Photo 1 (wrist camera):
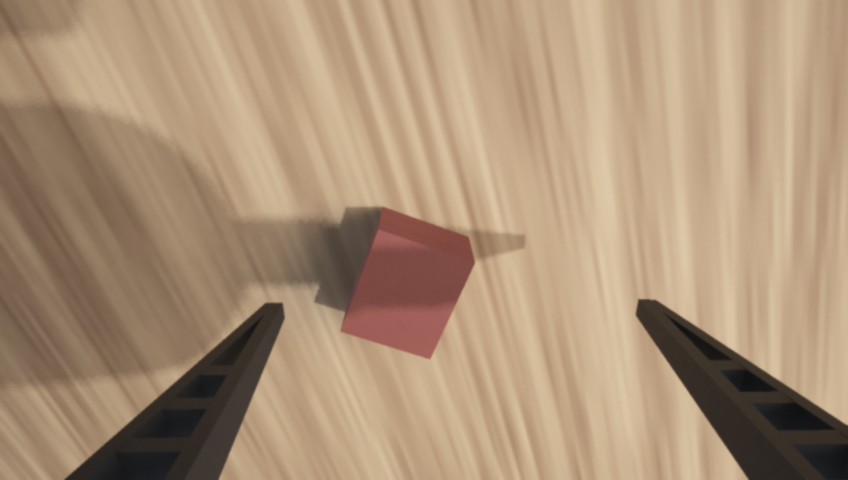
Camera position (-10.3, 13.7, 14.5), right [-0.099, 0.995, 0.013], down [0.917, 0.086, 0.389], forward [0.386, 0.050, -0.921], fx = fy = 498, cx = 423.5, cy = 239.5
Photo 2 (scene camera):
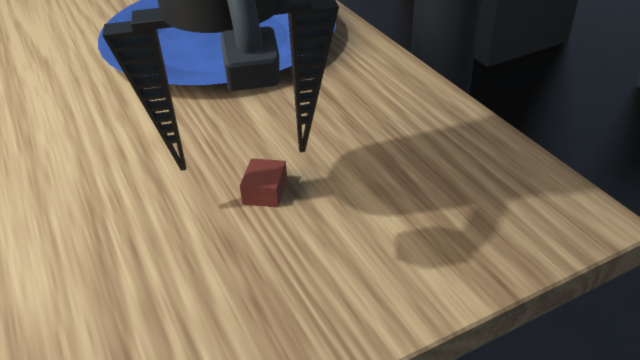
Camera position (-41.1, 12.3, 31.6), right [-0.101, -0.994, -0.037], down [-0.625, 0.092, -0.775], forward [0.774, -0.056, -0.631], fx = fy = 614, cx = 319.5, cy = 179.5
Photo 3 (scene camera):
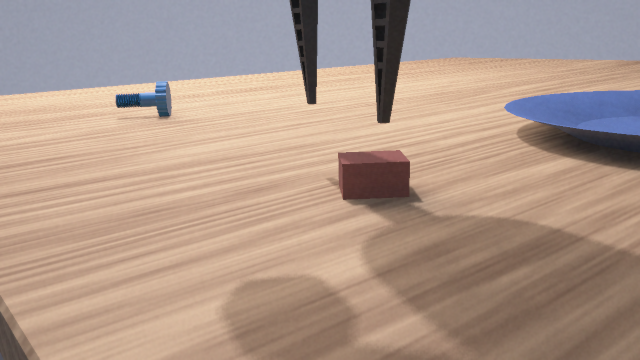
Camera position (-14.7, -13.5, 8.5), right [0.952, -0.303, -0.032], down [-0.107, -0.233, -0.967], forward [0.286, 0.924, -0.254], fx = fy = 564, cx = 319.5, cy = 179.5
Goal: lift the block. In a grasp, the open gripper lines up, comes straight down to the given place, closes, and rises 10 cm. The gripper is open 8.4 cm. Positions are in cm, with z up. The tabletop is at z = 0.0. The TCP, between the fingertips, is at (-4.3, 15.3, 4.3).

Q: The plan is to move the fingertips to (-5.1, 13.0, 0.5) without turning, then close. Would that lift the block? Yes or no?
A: No

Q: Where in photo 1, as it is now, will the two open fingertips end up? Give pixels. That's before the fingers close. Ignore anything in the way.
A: (235, 217) and (516, 215)

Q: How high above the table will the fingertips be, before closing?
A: 0.5 cm
